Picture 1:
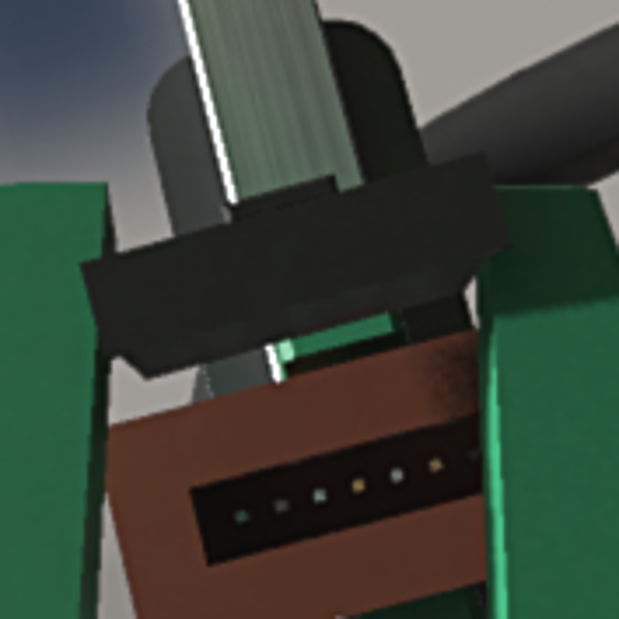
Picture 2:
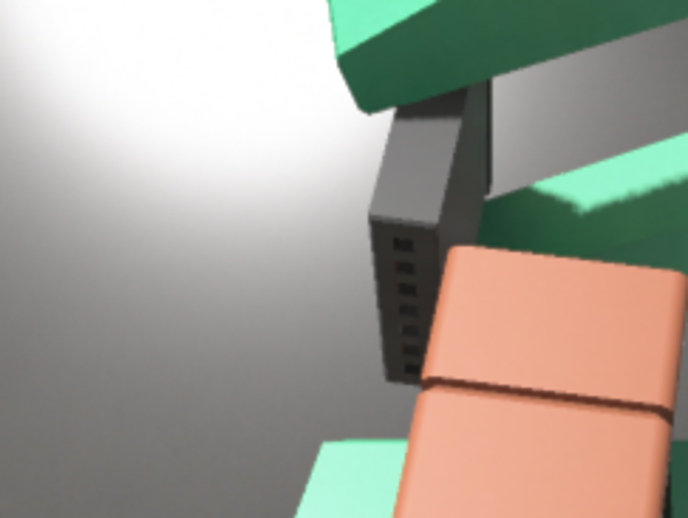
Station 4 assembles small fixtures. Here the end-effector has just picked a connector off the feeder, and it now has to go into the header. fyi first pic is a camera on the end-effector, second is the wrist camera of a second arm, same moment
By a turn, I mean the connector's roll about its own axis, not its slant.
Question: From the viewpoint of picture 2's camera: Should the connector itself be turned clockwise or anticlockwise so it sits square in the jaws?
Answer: Anticlockwise
